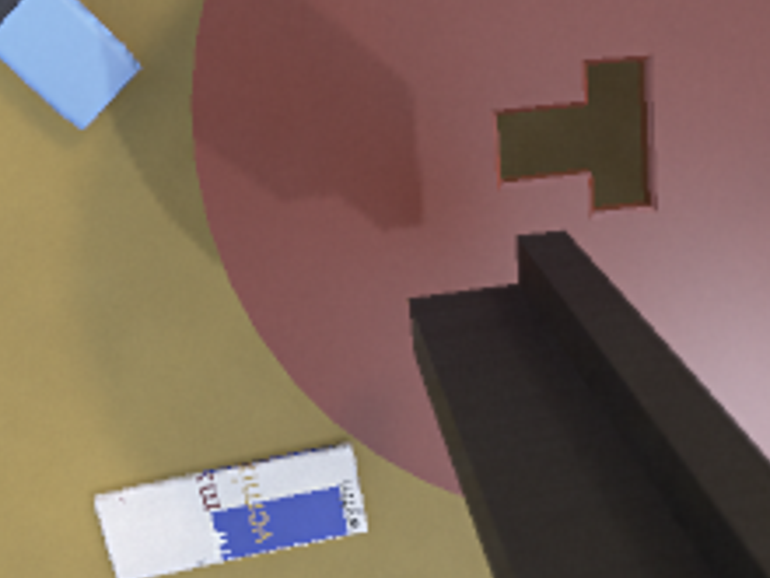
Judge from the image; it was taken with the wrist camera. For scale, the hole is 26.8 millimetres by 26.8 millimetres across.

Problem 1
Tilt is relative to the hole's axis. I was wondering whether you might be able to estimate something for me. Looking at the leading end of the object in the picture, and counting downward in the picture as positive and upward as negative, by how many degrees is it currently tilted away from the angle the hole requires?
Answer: -2°
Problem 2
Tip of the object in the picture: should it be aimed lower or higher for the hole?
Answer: lower
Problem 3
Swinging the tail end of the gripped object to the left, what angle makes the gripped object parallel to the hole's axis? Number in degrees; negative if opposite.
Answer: 0
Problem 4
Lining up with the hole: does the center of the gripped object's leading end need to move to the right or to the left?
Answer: Right
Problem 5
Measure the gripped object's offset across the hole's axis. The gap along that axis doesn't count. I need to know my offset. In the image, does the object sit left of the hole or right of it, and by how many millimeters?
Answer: Left of it, 22.6 mm
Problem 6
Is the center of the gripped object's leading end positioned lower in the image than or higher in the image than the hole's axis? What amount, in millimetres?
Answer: Lower, 18.6 mm
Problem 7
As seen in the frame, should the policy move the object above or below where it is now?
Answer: Above
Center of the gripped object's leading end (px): x=489, y=313
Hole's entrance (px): x=575, y=141
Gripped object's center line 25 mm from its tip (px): x=523, y=375
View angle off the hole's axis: 16°
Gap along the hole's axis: 36.4 mm
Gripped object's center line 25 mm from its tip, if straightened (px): x=523, y=367
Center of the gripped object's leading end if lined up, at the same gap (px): x=635, y=178
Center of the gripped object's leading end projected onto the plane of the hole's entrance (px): x=453, y=256
